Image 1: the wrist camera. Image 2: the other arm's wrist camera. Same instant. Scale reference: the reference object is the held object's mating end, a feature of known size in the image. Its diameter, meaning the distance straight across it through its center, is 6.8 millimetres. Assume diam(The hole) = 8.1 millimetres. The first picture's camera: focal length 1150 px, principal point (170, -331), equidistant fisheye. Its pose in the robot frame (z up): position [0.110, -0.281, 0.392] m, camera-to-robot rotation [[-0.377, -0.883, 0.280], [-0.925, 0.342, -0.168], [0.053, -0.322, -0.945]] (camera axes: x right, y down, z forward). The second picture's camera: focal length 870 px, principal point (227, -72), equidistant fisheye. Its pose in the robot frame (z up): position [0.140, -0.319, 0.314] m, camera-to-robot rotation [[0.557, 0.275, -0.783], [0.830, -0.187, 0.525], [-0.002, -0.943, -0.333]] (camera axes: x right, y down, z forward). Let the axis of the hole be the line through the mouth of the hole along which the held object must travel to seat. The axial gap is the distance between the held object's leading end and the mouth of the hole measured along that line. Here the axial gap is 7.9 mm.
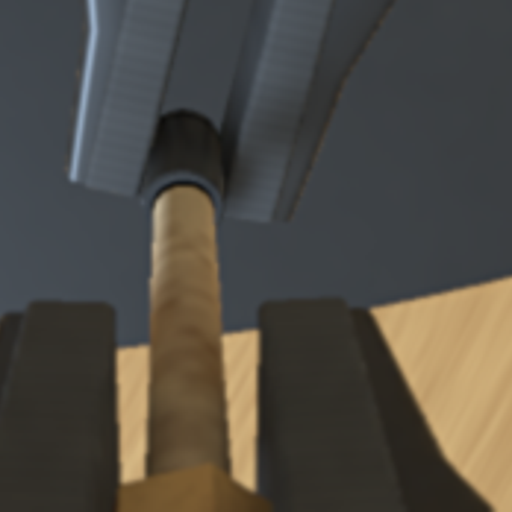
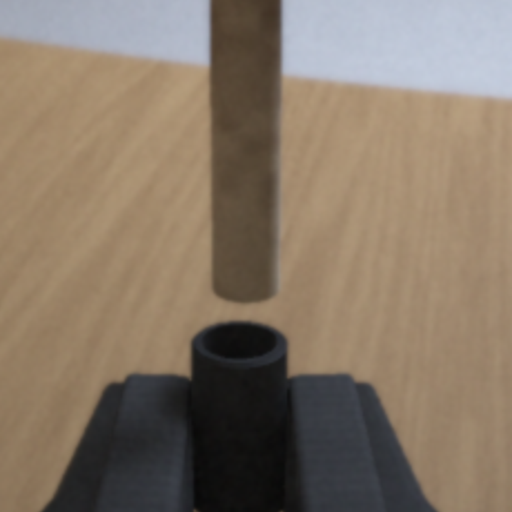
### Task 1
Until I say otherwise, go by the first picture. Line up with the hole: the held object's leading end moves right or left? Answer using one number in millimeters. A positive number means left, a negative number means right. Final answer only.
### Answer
0.1

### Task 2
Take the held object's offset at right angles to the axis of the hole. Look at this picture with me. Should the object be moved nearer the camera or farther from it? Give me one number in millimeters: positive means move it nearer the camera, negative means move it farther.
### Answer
-3.1 mm

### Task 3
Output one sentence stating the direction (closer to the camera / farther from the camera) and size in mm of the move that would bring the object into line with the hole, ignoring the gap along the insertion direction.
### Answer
Move it 3.1 mm farther from the camera.

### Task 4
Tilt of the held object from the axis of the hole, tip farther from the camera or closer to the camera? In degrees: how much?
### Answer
farther, 1°

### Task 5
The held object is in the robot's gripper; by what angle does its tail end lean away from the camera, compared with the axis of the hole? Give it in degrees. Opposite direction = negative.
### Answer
-1
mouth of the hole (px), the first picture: (183, 208)
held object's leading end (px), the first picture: (184, 212)
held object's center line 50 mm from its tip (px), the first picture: (188, 461)
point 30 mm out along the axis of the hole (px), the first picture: (183, 327)
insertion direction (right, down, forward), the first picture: [0.01, 0.03, 1.00]
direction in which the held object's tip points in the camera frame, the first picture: [0.00, 0.04, 1.00]
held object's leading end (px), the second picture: (246, 288)
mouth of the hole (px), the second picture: (239, 340)
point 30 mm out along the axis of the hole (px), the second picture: (239, 68)
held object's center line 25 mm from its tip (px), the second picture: (245, 45)
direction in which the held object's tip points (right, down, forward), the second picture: [0.01, 1.00, 0.04]
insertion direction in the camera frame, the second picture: [0.00, 1.00, 0.03]
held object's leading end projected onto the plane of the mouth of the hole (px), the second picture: (245, 354)
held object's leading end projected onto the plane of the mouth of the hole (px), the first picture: (183, 186)

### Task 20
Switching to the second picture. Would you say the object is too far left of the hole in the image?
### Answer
No
